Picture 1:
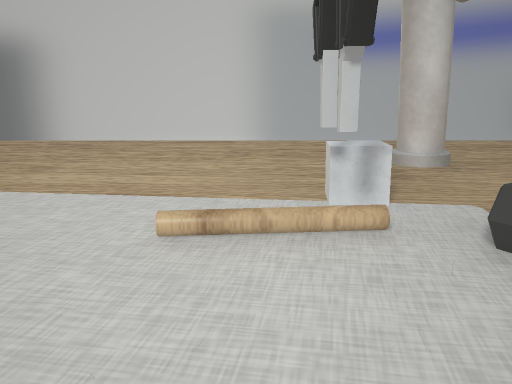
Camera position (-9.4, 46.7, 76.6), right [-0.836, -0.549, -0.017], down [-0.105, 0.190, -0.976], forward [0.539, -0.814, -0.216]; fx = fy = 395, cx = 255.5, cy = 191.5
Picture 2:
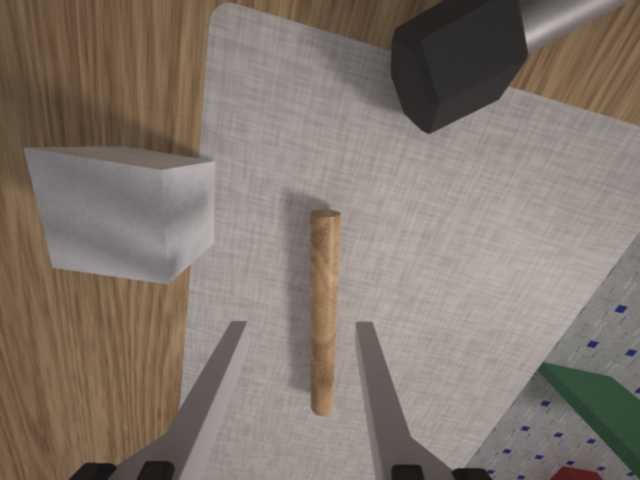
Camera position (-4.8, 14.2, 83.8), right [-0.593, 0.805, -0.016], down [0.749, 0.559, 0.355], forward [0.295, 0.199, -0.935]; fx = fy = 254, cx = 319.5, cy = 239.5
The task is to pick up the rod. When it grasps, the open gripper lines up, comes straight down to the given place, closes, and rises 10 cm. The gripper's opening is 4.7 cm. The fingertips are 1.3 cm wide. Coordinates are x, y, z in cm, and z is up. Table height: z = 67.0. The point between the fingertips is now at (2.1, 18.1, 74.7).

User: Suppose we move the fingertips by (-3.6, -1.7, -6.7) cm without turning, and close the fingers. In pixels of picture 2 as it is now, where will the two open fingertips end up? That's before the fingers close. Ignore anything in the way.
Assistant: (283, 210) and (357, 210)

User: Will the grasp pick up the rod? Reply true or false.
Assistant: true

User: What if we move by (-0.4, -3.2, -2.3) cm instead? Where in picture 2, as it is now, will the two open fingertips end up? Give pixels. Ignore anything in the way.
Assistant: (211, 264) and (305, 264)
